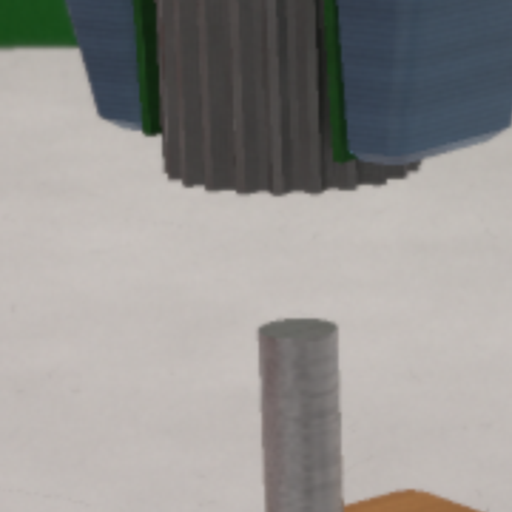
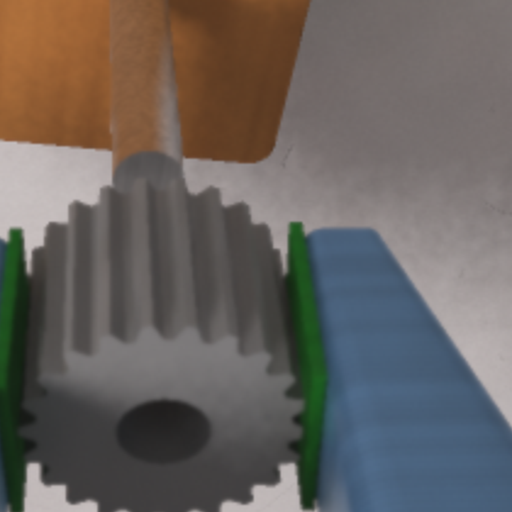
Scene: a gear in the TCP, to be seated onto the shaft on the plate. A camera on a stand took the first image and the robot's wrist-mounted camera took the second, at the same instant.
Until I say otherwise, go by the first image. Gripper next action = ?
It's lined up and straight, so slide it straight on.
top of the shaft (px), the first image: (297, 328)
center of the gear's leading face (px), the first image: (293, 167)
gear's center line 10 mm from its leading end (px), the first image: (288, 46)
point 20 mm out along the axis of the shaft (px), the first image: (289, 89)
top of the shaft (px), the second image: (148, 180)
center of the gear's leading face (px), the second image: (155, 278)
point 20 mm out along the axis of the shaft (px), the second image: (157, 334)
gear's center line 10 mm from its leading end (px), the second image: (160, 365)
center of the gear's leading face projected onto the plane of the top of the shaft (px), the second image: (149, 180)
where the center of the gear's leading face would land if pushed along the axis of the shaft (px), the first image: (298, 328)
